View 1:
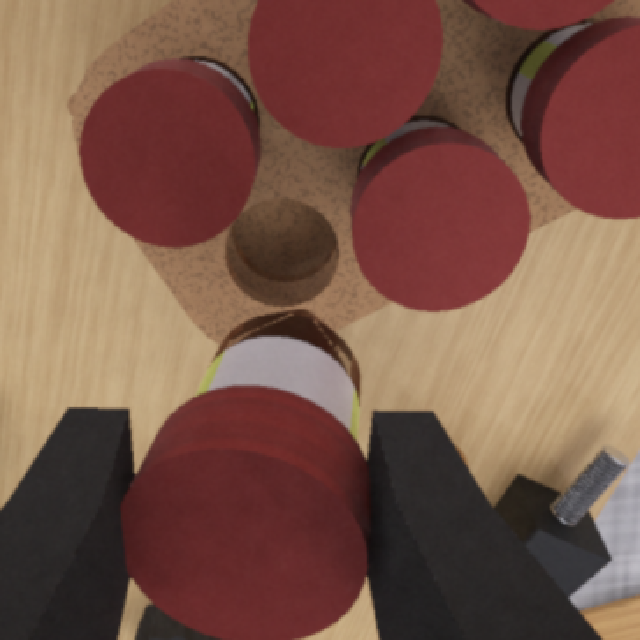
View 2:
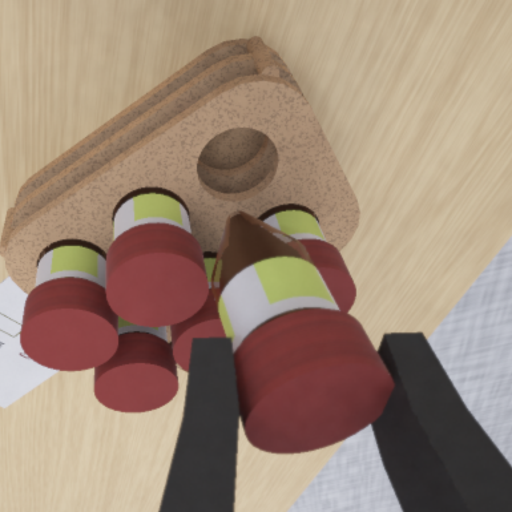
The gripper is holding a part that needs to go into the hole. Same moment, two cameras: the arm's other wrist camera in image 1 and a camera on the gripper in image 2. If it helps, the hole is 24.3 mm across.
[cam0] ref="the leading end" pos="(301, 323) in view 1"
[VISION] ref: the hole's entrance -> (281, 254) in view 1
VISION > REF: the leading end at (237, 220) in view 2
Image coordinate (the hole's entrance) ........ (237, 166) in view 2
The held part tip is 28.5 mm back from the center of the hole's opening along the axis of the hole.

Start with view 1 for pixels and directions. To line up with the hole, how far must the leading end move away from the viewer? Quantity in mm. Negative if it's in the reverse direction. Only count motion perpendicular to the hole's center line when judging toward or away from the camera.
-1.7
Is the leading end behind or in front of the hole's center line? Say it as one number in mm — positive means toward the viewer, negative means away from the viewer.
-1.7
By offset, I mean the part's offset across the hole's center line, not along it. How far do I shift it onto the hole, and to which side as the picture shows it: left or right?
5.2 mm to the left
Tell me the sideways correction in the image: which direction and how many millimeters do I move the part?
Left, 5.2 mm
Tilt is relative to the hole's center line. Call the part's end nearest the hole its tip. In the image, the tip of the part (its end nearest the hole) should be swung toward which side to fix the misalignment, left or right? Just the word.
left
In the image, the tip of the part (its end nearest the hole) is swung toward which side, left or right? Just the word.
right
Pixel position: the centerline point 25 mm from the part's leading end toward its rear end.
(281, 395)
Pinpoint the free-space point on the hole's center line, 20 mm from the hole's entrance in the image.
(276, 292)
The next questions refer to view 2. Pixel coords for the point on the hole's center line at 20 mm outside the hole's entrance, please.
(250, 206)
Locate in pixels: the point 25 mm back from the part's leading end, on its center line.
(265, 287)
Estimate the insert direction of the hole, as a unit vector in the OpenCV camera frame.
[-0.12, -0.72, 0.68]
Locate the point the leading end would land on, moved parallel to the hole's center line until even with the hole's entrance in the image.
(220, 161)
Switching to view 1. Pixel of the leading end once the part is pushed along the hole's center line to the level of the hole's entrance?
(305, 264)
